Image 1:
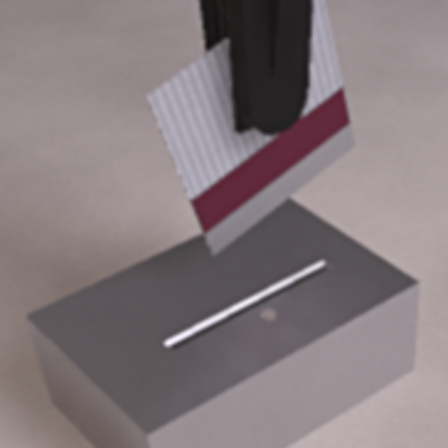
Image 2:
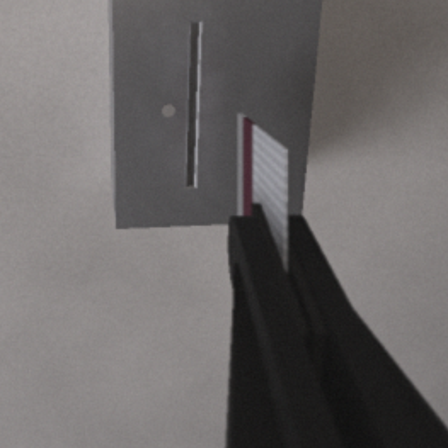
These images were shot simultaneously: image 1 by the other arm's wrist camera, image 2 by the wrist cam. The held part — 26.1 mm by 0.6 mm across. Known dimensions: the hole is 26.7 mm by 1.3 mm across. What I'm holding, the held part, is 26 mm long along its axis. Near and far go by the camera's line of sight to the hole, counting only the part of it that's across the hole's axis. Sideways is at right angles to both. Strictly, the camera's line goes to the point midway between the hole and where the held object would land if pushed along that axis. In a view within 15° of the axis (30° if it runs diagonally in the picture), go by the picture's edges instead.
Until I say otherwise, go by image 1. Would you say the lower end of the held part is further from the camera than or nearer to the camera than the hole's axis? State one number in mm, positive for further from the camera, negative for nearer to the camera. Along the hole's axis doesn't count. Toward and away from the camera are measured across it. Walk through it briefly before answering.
Image 1: leading end at (285, 198), hole at (251, 303)
Image 2: leading end at (239, 202), hole at (192, 108)
Let g be the gap along the axis, d the offset away from image 1's camera, and s the offset to the right in image 1
s ≈ 5.6 mm
In image 1 it looks 13.8 mm out along the axis: 0.79 g + 0.61 d - 0.02 s = 13.8
In image 2 it looks 1.2 mm across the axis (right is positive): 0.54 d - 0.84 s = 1.2
Solving: g = 9.2 mm, d = 10.9 mm
So: 10.9
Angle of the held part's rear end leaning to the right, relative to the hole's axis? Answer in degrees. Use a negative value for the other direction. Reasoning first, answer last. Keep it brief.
Leading end at (285, 198)
10 mm back along its center line: (267, 141)
If it were straight, that would be at (281, 130)
The difference has a component of 14.5 px to the left
At about 7.73 px/mm, that's 14.5 / 7.73 = 1.9 mm
Its rear end leans asin(1.9 / 10) = 11° that way, so its leading end points to the right
So: -11
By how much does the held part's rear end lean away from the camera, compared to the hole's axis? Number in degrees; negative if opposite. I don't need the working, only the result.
-11
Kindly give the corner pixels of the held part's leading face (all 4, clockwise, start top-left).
(214, 251), (350, 146), (352, 147), (217, 253)
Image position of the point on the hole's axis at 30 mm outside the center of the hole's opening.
(231, 93)
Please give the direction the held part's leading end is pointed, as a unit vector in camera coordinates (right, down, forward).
[0.18, 0.51, 0.84]
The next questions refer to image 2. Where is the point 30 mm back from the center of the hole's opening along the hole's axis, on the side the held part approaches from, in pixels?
(236, 216)
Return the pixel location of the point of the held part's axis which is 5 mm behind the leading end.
(246, 212)
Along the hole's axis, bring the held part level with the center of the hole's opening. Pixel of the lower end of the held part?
(226, 172)
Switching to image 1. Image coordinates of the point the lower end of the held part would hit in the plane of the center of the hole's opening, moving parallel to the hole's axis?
(288, 253)
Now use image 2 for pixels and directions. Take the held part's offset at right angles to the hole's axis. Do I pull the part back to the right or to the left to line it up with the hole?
left
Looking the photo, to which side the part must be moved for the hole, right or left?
Left
